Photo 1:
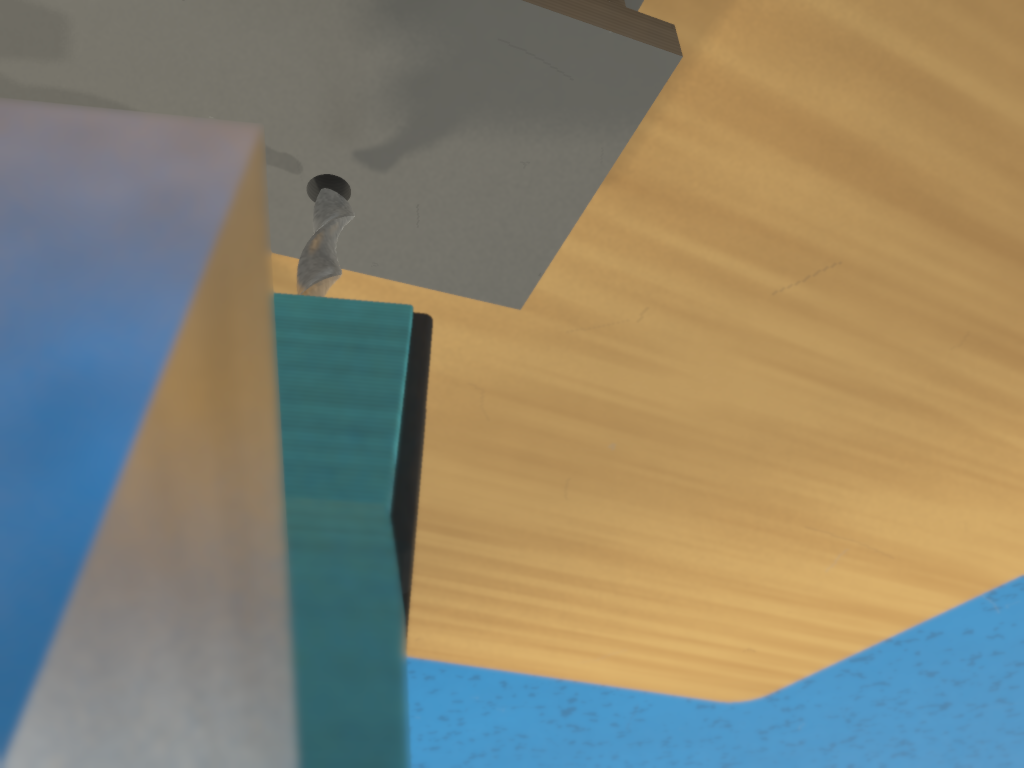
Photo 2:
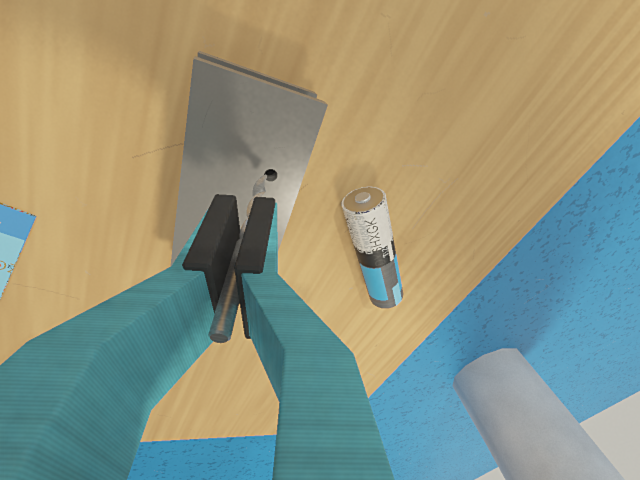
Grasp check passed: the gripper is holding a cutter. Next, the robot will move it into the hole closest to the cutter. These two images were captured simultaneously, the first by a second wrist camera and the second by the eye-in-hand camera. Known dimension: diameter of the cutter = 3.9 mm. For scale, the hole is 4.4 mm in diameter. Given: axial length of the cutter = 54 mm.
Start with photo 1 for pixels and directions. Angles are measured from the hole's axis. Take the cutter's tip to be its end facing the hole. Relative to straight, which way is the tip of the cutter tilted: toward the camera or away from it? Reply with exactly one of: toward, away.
away
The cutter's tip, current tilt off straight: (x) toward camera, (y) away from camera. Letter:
y
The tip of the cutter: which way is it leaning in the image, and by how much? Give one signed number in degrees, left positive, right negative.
-5°
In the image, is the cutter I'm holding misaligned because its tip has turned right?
Yes
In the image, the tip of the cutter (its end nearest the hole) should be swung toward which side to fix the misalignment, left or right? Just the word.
left
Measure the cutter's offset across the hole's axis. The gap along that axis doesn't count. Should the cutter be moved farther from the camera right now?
Yes
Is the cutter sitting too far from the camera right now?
No
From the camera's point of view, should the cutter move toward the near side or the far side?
Toward the far side.
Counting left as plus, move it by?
0.8 mm
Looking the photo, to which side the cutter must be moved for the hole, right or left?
Left
